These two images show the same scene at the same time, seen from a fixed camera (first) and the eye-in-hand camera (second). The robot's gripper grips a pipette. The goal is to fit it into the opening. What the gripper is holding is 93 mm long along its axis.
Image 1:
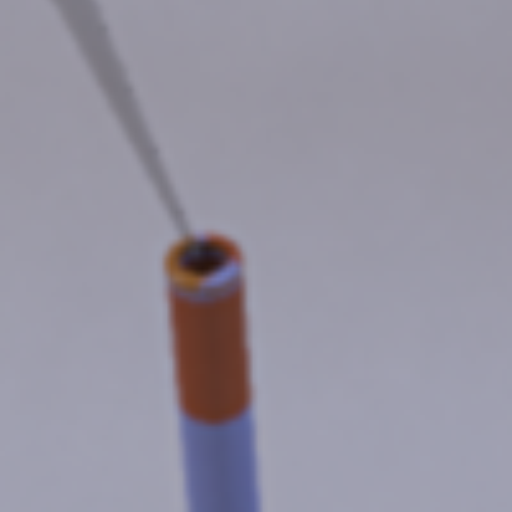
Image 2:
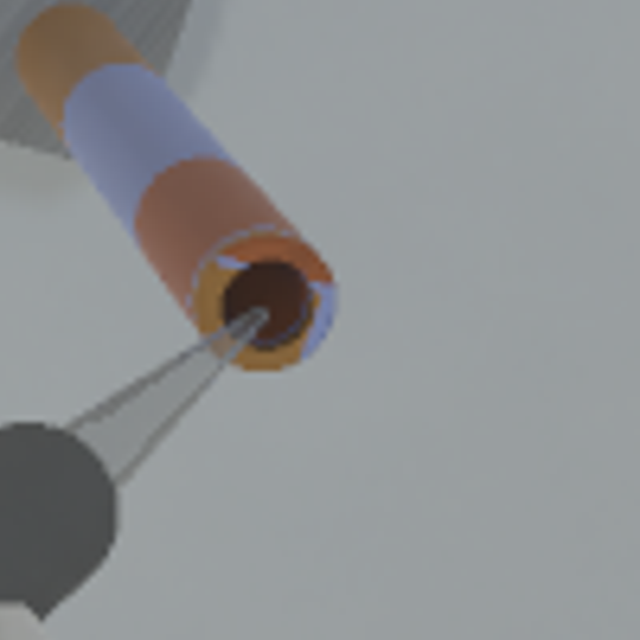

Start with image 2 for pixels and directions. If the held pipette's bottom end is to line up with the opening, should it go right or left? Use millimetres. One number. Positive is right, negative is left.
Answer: 0.6

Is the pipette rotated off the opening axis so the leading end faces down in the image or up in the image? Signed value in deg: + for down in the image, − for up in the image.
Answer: 2

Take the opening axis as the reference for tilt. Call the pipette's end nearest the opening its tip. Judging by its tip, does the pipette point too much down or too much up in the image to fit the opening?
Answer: down

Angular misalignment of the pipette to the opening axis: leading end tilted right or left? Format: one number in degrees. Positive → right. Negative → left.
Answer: 26

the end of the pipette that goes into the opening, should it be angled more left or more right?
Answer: left
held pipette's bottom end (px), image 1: (196, 256)
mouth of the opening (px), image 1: (203, 257)
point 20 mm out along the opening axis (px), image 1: (193, 132)
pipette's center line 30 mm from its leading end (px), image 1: (94, 41)
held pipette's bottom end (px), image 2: (259, 315)
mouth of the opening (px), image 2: (267, 305)
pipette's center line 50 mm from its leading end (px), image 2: (33, 508)
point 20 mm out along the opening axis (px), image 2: (334, 389)
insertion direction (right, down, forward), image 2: [-0.03, -0.29, 0.96]
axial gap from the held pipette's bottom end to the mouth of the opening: 0.4 mm
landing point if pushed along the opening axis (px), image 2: (258, 313)
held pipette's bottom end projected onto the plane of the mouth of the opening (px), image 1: (196, 258)
